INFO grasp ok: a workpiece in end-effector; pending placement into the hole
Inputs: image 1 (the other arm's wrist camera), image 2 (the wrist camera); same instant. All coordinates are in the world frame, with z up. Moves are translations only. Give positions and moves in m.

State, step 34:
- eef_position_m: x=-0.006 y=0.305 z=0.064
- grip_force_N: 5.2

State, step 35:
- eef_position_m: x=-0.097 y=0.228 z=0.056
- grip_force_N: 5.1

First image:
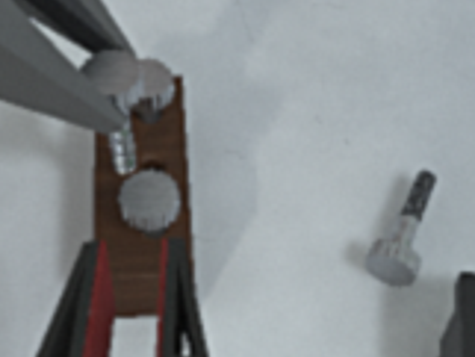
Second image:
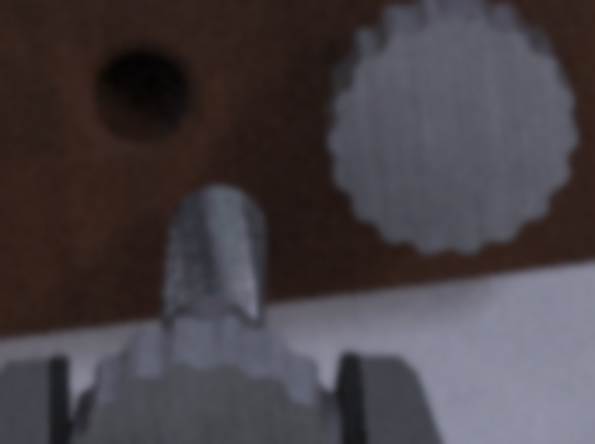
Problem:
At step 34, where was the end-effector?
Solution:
x=-0.006 y=0.305 z=0.064

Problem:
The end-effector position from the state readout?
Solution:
x=-0.097 y=0.228 z=0.056

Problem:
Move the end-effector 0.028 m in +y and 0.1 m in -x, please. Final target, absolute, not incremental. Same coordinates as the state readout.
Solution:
x=-0.197 y=0.256 z=0.056

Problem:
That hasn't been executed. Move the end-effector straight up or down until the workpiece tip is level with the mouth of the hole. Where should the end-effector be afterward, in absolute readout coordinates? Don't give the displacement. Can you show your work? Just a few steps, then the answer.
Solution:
Now at x=-0.097 y=0.228 z=0.056
Move by x=0.000 y=0.000 z=-0.007
x: -0.097 + 0.000 = -0.097
y: 0.228 + 0.000 = 0.228
z: 0.056 - 0.007 = 0.049
Answer: x=-0.097 y=0.228 z=0.049

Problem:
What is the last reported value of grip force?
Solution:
5.1 N
